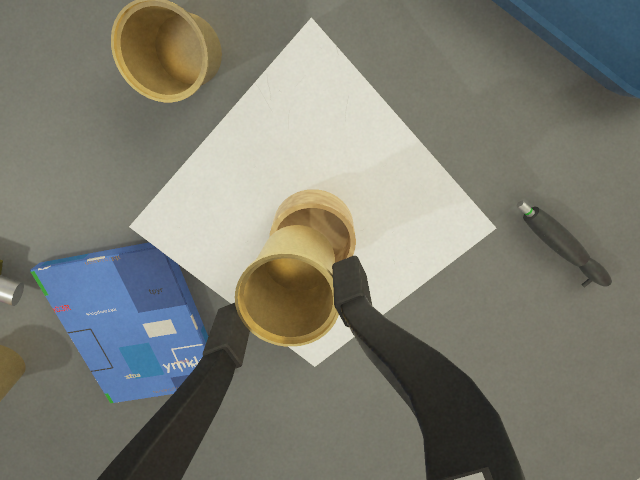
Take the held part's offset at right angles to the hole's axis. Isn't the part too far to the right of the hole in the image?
No

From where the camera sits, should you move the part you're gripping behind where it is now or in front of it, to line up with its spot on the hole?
In front

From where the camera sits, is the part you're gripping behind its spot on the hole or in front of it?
Behind

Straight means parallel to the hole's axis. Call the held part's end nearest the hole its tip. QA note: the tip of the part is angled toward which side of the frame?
Right

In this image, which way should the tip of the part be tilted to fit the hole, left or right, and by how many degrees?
Left, 2.9 degrees

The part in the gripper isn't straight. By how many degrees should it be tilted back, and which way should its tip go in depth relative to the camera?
4.3°, tip toward the camera
